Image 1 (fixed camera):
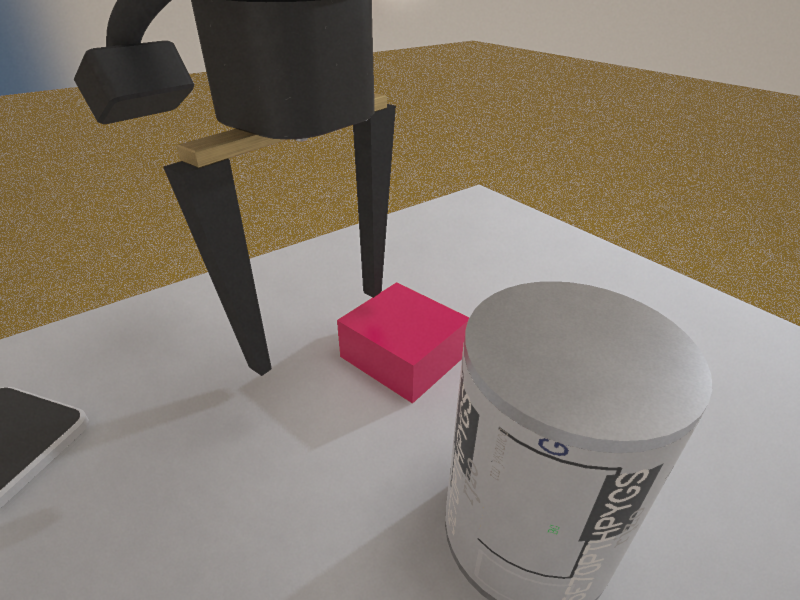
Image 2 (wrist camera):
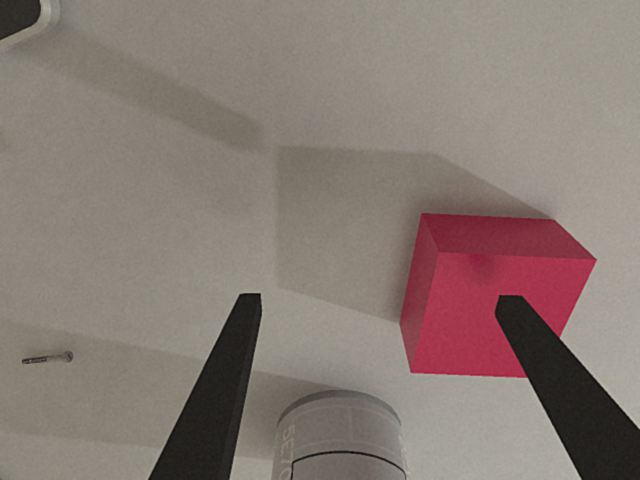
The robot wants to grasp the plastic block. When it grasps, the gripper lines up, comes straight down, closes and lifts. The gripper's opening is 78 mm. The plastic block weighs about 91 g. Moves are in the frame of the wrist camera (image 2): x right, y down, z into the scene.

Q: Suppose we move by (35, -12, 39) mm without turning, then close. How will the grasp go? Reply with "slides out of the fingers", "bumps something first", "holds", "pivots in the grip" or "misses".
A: bumps something first
